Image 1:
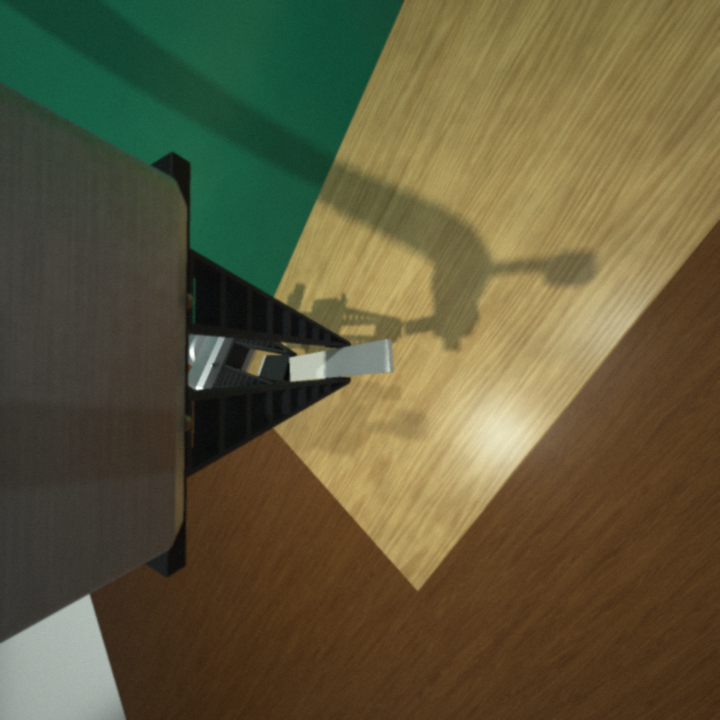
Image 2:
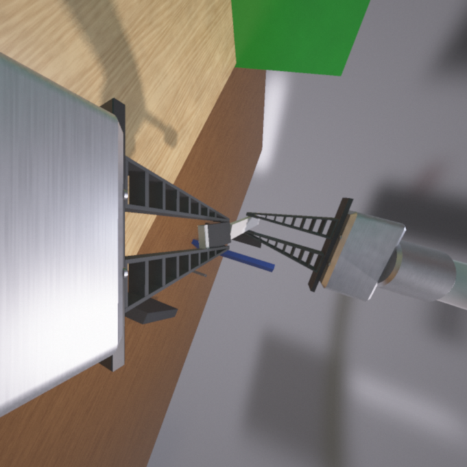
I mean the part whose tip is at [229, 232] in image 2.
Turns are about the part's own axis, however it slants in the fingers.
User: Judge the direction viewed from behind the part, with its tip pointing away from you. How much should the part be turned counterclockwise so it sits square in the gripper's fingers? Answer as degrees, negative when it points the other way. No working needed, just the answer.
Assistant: 0
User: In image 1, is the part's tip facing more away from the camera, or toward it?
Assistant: away
